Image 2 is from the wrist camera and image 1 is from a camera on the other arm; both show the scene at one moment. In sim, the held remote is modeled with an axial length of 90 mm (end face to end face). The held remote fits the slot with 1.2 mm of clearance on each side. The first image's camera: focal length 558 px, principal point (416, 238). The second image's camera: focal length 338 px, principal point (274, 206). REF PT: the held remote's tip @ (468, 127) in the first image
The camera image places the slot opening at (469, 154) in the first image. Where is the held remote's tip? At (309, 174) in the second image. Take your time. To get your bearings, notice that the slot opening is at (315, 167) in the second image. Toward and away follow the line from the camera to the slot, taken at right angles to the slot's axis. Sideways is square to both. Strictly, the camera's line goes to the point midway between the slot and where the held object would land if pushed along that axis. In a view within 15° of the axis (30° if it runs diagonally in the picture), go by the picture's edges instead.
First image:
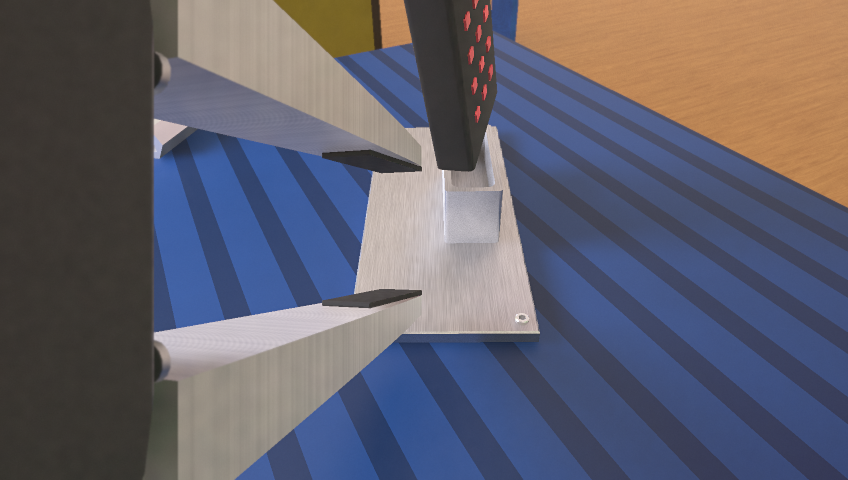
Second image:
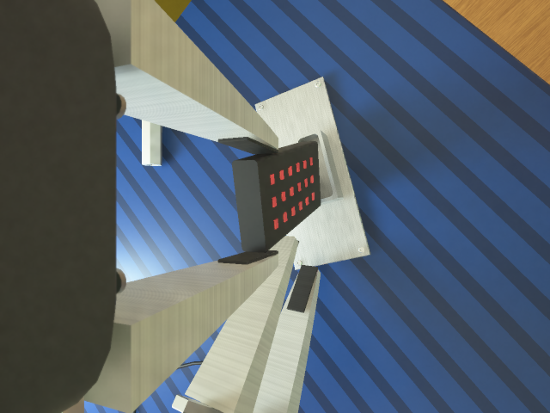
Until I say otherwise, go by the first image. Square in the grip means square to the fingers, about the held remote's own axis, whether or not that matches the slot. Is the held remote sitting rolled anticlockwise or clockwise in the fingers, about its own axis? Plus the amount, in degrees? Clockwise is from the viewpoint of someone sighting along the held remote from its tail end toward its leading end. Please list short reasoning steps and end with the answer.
Across its leading end, its midline runs from (451, 126) to (486, 128)
Square in the fingers, that would run from (450, 126) to (487, 127)
So it's rolled about 2° clockwise
Answer: 2° clockwise

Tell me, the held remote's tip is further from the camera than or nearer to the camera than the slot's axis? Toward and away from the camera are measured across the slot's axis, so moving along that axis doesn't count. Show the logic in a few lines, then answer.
The first image: leading end at (468, 127), slot at (469, 154)
The second image: leading end at (309, 174), slot at (315, 167)
Let g be the gap along the axis, d the offset away from the first image's camera, and s the offset to the right in the first image
s ≈ -0.9 mm
In the first image it looks 10.7 mm out along the axis: 0.87 g + 0.49 d = 10.7
In the second image it looks 6.5 mm across the axis (down is positive): -0.82 d - 0.57 s = 6.5
Solving: g = 16.4 mm, d = -7.3 mm
Answer: Nearer

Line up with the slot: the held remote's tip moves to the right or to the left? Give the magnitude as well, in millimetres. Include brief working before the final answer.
Leading end at (468, 127), slot at (469, 154)
Gap along the axis ≈ 16.4 mm
Pushed straight in, it lands at (467, 163)
Its miss has a component of 2.1 px to the left
Scale that way ≈ 2.41 px/mm
Offset = 2.1 / 2.41 = 0.9 mm
Answer: 0.9 mm right

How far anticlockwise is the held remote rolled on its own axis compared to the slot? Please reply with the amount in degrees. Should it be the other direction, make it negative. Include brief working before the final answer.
Across its leading end, its midline runs from (451, 126) to (486, 128)
Matched to the slot, that would run from (450, 129) to (487, 124)
So it's rolled about 16° clockwise
Answer: -16

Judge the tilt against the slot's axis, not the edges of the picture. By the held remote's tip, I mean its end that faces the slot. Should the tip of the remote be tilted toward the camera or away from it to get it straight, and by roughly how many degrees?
Toward the camera, 14°

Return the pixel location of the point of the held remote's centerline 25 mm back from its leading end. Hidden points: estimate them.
(461, 73)

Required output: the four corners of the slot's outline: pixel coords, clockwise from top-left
(448, 127), (485, 127), (495, 187), (451, 187)

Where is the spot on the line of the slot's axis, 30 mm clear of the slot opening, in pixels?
(472, 86)

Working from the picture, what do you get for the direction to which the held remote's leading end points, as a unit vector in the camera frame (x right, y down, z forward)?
[0.17, 0.61, 0.77]

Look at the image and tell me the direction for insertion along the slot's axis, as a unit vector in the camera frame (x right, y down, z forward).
[0.03, 0.79, 0.61]

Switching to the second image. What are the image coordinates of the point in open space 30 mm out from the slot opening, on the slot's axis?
(304, 162)

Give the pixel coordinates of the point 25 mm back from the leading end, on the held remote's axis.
(297, 181)

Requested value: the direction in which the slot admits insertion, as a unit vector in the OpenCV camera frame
[0.37, 0.00, 0.93]

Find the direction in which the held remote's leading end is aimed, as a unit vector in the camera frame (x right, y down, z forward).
[0.42, -0.27, 0.87]

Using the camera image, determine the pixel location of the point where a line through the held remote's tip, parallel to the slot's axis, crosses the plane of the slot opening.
(315, 176)
